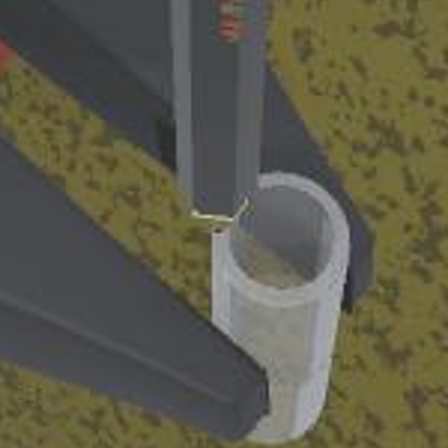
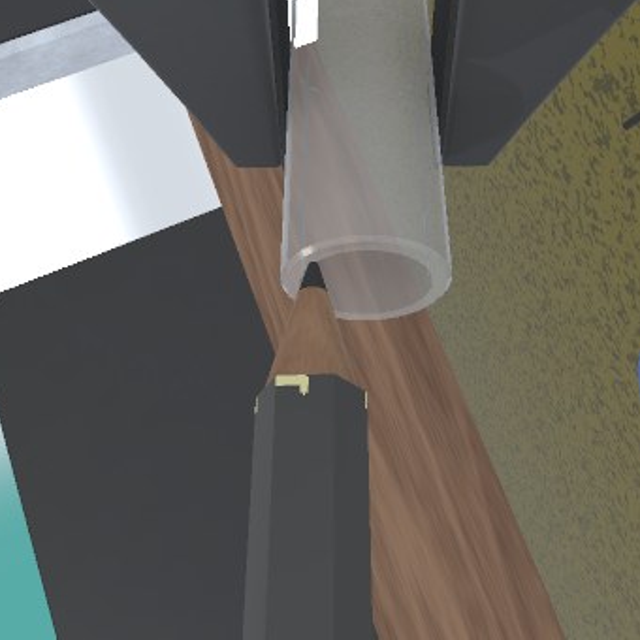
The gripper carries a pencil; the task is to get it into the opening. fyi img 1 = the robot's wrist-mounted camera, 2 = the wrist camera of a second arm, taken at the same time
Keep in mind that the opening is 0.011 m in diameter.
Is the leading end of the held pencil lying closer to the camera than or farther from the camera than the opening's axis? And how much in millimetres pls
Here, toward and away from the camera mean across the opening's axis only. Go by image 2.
5.0 mm closer

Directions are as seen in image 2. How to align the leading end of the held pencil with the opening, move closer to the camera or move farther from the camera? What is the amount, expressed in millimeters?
5.0 mm farther
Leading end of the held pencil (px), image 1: (217, 229)
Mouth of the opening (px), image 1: (281, 235)
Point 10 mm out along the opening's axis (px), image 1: (284, 193)
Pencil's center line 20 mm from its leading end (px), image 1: (218, 138)
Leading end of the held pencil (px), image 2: (313, 264)
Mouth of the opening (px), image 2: (366, 283)
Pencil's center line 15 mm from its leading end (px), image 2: (310, 461)
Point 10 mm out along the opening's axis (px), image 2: (369, 402)
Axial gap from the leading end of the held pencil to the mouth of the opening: 1.0 mm
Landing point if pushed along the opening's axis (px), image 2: (313, 253)
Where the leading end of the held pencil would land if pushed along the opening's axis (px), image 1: (217, 233)
